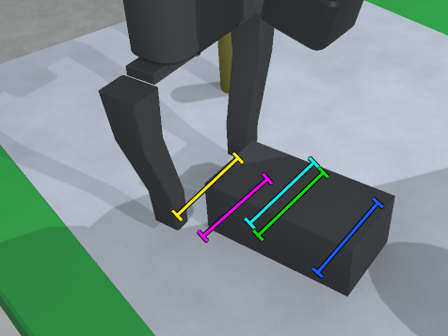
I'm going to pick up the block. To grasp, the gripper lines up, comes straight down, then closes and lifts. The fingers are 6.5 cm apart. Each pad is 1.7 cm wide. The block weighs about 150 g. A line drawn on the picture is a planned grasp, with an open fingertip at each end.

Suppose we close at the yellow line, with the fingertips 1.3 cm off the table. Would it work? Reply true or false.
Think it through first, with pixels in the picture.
Open fingertips: (177, 215) and (238, 157)
Way in: clear.
Between the pads: nothing. They close 0.5 cm to the side of it.
Answer: false
